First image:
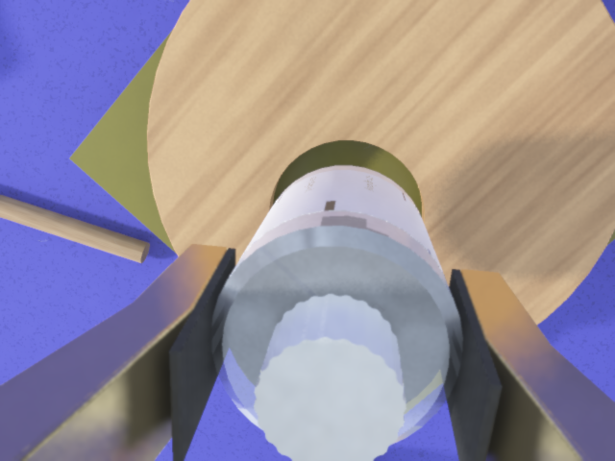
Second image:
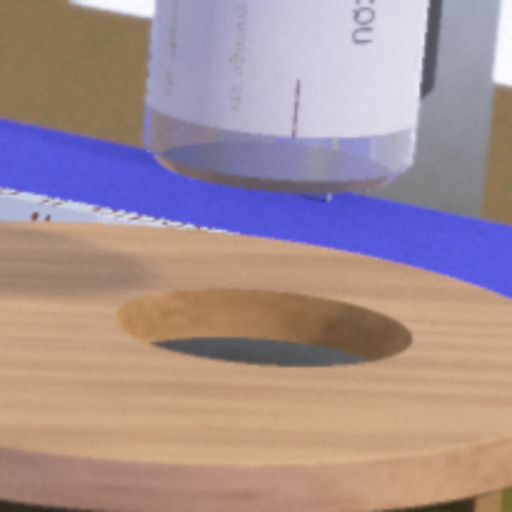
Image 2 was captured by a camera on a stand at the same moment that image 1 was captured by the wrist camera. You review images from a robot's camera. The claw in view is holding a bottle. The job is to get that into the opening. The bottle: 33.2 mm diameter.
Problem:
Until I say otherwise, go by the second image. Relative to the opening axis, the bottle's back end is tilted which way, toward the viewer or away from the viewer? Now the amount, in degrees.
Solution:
0°
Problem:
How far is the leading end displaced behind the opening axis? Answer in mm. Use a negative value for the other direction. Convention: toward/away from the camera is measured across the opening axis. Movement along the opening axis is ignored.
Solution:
0.0
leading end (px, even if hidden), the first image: [344, 242]
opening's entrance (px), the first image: [346, 218]
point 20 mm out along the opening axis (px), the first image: [343, 242]
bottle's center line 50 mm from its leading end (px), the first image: [333, 359]
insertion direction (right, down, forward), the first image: [0.09, -0.27, 0.96]
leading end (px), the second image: [275, 166]
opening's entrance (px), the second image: [263, 326]
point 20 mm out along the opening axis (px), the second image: [276, 169]
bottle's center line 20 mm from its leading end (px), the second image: [290, 5]
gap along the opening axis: 20.3 mm
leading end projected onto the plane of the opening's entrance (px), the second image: [262, 326]
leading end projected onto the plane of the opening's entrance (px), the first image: [346, 218]
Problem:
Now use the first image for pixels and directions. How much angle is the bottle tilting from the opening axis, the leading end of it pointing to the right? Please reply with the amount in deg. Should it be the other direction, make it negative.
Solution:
0
